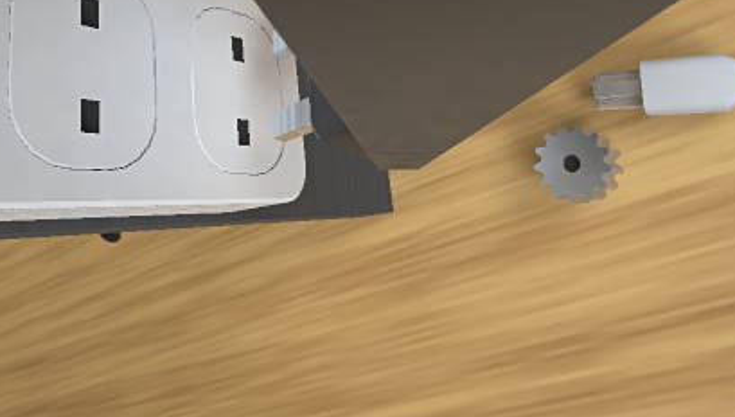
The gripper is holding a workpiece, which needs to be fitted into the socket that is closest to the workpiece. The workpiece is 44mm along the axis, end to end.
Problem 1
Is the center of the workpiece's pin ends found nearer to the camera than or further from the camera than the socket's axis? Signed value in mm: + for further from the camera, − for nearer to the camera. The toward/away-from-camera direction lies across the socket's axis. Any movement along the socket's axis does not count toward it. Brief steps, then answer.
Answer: Leading end at (276, 86), socket at (240, 90)
Gap along the axis ≈ 14.7 mm
Pushed straight in, it lands at (231, 98)
Its miss has a component of 11.5 px nearer to the camera
Scale that way ≈ 2.56 px/mm
Offset = 11.5 / 2.56 = 4.5 mm
=> -4.5
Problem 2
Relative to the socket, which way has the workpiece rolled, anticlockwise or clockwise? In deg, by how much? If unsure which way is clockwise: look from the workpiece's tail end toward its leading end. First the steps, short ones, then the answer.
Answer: Across its leading end, its midline runs from (276, 36) to (277, 141)
Matched to the socket, that would run from (267, 32) to (287, 143)
So it's rolled about 13° clockwise
=> clockwise, 13 degrees
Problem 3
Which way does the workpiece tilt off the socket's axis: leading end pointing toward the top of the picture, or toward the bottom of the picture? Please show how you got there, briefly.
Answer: Leading end at (276, 86)
10 mm back along its center line: (307, 72)
If it were straight, that would be at (310, 77)
The difference has a component of 5.5 px toward the top of the picture
At about 4.27 px/mm, that's 5.5 / 4.27 = 1.3 mm
Its tail end leans asin(1.3 / 10) = 7° that way, so its leading end points toward the bottom of the picture
=> down
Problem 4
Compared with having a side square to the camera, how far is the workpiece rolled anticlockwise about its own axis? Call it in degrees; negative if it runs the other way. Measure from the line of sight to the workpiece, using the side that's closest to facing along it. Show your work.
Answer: Across its leading end, its midline runs from (276, 36) to (277, 141)
Square to the camera, that would run from (252, 33) to (301, 139)
So it's rolled about 35° clockwise
=> -35
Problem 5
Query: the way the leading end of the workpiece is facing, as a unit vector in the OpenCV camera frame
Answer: [-0.78, 0.37, 0.50]
